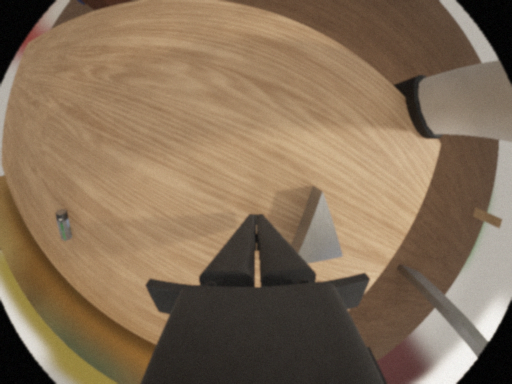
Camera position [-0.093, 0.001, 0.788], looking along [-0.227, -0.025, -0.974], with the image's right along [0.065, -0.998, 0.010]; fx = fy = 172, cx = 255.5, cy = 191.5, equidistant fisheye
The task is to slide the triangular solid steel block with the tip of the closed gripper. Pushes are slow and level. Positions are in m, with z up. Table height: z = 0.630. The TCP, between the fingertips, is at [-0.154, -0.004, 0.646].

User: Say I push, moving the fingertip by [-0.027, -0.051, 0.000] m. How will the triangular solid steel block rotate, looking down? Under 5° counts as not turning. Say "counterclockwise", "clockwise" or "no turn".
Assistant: counterclockwise
